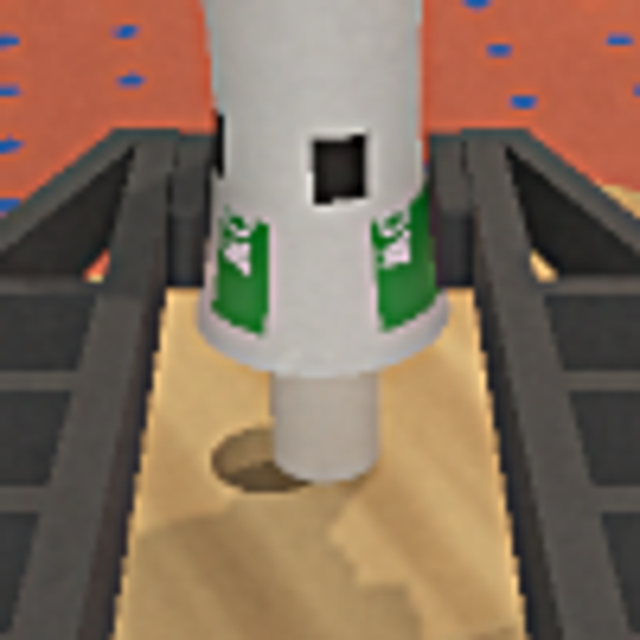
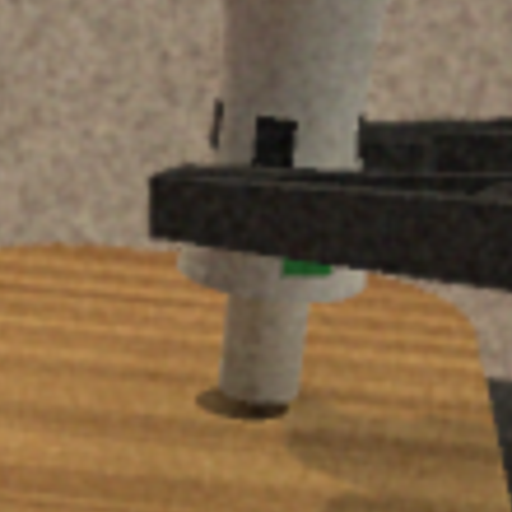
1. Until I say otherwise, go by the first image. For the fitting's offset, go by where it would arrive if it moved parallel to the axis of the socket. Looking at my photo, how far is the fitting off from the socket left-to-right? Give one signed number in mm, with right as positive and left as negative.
+3 mm
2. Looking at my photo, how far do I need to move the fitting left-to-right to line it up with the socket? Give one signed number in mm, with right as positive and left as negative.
-3 mm
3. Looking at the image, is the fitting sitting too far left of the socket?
No
